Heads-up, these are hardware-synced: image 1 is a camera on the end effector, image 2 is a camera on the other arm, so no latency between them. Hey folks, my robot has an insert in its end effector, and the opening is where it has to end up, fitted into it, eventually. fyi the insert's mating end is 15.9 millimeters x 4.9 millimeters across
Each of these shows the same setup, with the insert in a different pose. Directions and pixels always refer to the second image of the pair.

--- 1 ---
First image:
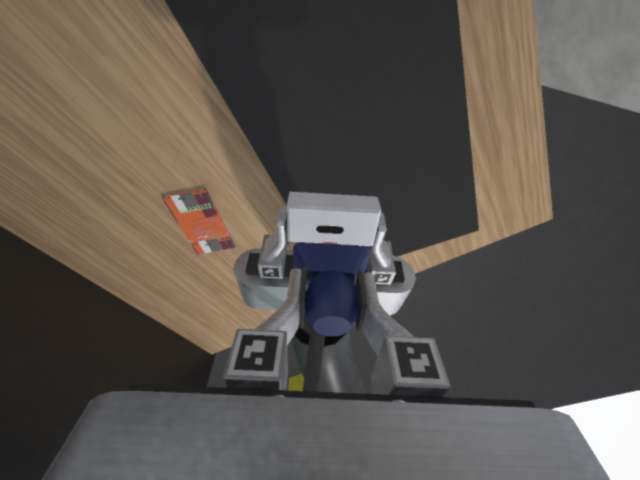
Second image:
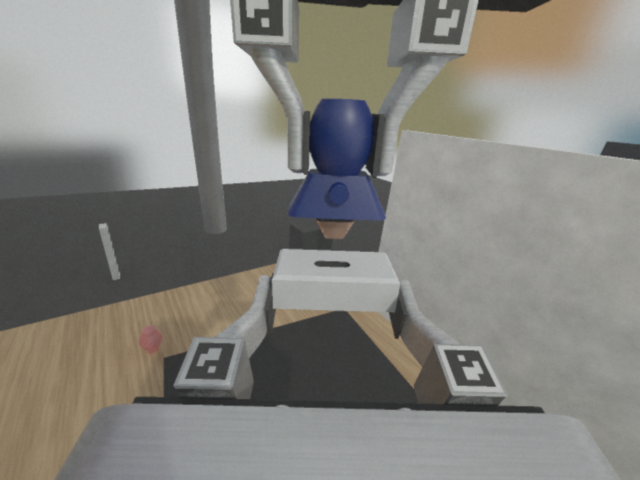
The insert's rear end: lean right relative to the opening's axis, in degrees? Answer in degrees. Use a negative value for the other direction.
0
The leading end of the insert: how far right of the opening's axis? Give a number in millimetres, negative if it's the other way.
0.0
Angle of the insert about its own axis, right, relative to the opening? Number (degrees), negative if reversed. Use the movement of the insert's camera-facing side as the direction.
0
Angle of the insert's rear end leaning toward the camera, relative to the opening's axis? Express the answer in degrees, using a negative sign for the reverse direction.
0
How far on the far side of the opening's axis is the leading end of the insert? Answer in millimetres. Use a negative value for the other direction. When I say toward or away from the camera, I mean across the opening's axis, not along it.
0.0
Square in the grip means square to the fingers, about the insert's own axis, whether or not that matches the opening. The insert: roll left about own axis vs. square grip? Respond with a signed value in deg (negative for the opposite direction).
0
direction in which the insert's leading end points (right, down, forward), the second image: [-0.04, 0.91, 0.42]
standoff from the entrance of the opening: 13.5 mm

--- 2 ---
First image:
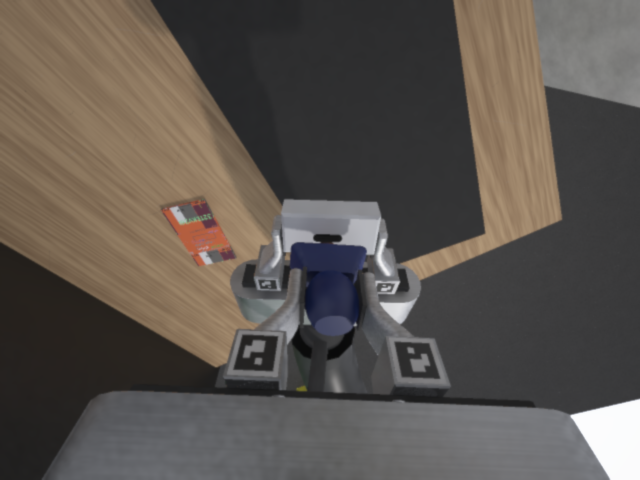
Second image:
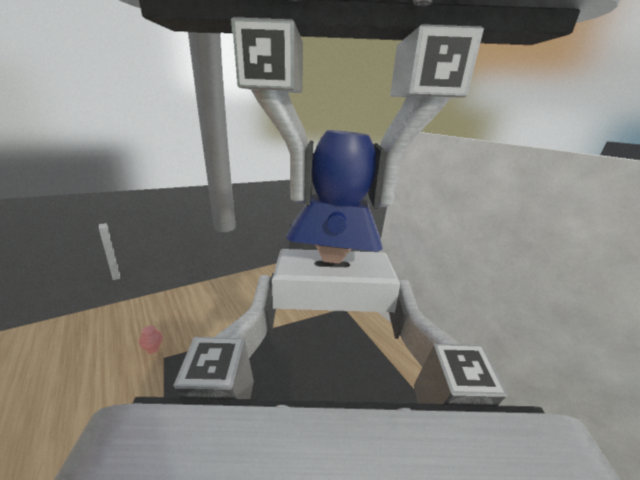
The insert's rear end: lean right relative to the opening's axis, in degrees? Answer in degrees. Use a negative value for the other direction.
3
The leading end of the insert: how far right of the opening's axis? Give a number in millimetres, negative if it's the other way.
-0.4
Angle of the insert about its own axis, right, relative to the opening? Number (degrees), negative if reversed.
-5
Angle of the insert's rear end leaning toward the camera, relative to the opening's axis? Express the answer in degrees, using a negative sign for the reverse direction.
1
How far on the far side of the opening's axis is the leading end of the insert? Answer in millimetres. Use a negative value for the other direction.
-2.1
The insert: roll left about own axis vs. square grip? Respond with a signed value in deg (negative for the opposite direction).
3
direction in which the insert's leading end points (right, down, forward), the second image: [-0.09, 0.90, 0.44]
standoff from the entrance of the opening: 2.7 mm

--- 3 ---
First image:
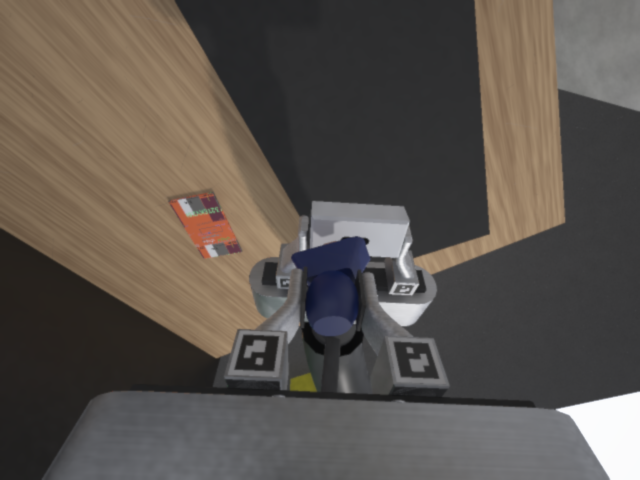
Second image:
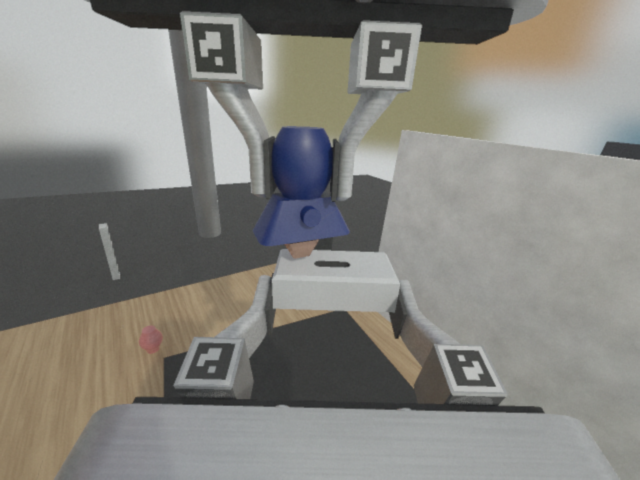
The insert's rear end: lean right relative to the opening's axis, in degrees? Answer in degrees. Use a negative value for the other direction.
0
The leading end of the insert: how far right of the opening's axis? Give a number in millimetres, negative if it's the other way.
-14.2
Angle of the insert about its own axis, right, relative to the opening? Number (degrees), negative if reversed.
24
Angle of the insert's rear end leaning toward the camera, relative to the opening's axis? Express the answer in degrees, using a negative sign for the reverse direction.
0
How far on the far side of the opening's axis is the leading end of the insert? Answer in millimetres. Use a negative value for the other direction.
-0.3
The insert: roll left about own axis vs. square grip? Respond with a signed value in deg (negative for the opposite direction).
-24
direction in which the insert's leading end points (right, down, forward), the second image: [-0.04, 0.91, 0.42]
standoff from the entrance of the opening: 3.7 mm

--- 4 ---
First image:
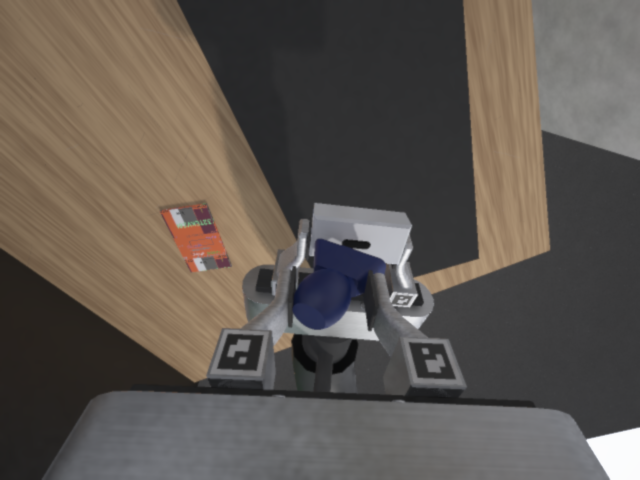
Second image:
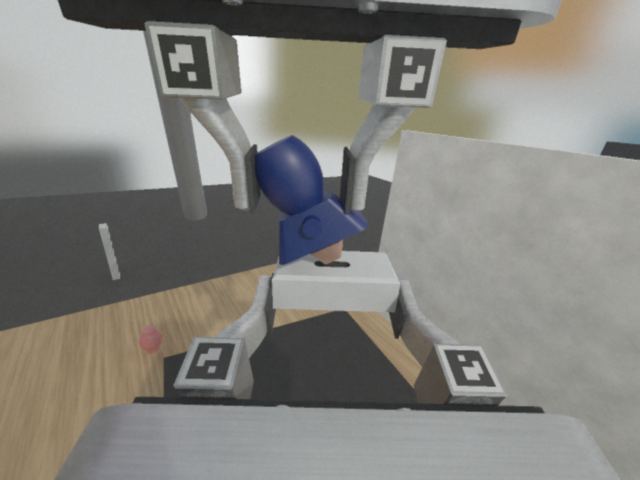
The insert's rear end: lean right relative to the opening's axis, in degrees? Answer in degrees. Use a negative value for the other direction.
-27
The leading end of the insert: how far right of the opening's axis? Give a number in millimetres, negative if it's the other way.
0.1
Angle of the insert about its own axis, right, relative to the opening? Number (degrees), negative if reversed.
3
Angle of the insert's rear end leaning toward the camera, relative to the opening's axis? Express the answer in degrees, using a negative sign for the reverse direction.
5
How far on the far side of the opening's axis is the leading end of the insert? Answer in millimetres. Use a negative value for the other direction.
-2.5
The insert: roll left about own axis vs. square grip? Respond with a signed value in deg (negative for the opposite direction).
0
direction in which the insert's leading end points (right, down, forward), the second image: [0.42, 0.81, 0.42]
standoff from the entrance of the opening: 3.6 mm
